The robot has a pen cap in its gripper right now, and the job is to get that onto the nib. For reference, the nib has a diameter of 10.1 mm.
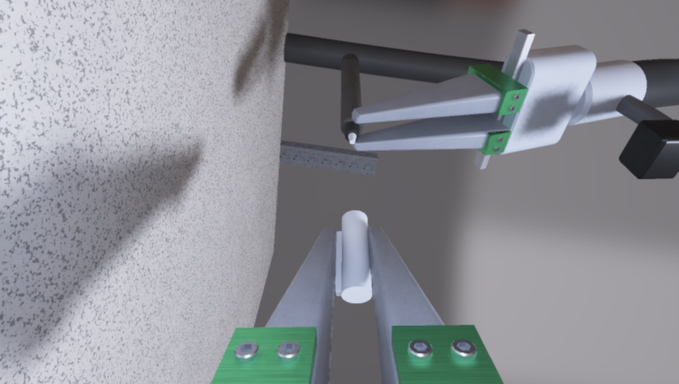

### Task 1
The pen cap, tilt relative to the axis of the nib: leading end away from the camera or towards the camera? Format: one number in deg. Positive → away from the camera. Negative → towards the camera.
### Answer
0
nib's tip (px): [352, 142]
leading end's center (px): [354, 218]
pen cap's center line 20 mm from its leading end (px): [355, 251]
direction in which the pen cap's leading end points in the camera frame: [0.01, -0.68, 0.74]
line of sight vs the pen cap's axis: 47°
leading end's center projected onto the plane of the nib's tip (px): [352, 142]
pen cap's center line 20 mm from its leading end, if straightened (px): [355, 251]
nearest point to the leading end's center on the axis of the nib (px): [354, 218]
